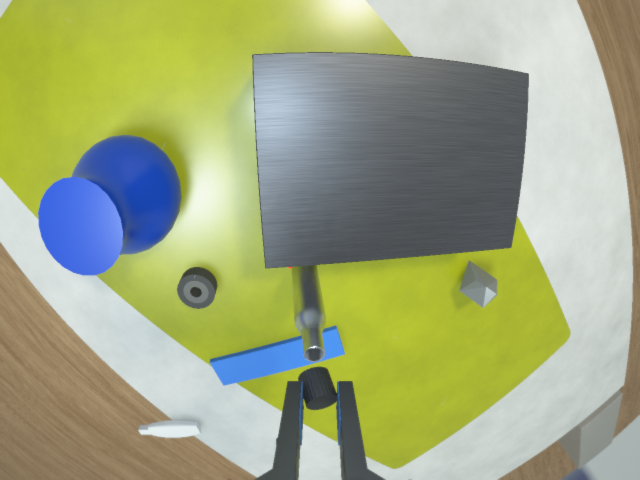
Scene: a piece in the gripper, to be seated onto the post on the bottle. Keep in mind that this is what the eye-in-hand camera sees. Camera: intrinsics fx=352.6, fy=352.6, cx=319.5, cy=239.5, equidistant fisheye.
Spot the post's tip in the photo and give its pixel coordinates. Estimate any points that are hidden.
(314, 354)

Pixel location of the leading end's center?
(313, 375)

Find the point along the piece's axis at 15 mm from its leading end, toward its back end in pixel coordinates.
(321, 401)

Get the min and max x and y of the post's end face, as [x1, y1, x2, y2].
[303, 346, 325, 362]

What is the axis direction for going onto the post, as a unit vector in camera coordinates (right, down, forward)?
[-0.10, -0.43, 0.90]

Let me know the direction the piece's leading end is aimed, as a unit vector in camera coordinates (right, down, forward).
[-0.28, -0.60, 0.75]

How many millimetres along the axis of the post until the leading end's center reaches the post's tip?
12 mm

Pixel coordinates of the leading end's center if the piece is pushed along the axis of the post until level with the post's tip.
(311, 358)

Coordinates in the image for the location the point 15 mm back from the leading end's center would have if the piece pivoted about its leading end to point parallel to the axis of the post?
(315, 398)

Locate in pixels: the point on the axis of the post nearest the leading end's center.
(316, 371)

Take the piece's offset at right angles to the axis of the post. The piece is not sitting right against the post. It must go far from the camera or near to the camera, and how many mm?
Near to the camera, by 2 mm.

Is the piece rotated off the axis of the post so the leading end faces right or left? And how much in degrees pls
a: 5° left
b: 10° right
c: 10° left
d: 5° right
c

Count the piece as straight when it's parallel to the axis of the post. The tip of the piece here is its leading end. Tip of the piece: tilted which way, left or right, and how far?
10° to the left

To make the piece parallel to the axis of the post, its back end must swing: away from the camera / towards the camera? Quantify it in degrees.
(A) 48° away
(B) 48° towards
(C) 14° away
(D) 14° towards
D

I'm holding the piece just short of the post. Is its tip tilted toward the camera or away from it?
Toward the camera.

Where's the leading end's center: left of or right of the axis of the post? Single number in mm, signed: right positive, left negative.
-2

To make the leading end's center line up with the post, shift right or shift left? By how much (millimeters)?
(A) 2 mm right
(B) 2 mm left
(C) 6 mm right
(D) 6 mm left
A
